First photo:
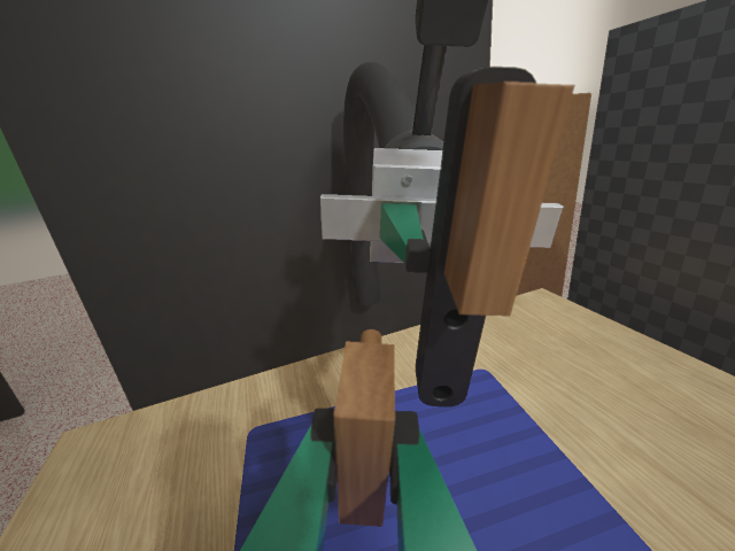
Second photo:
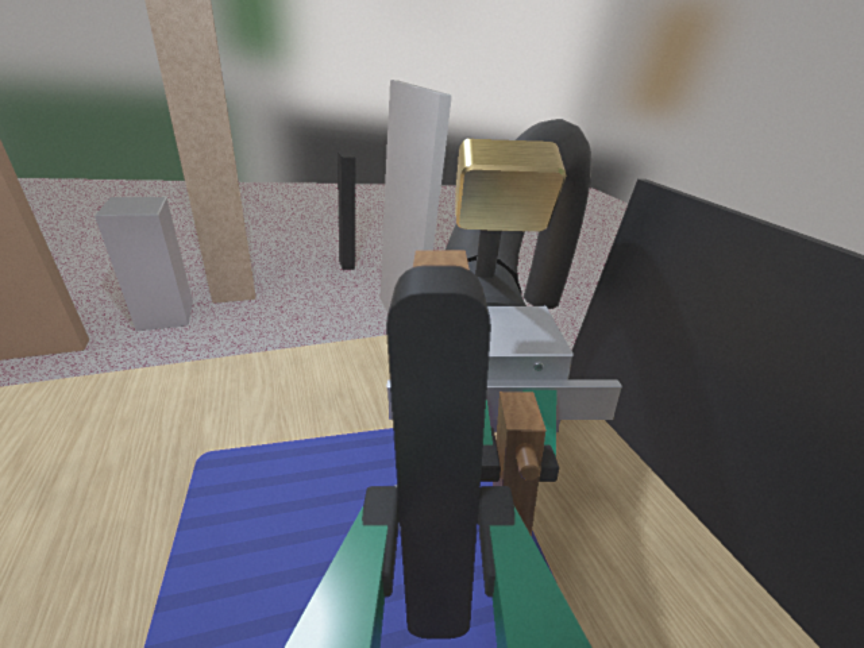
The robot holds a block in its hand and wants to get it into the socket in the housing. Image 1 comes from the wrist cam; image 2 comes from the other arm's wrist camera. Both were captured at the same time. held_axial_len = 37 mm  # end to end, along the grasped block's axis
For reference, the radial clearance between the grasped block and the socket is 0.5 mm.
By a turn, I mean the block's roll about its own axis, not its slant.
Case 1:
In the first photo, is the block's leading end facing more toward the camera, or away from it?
away
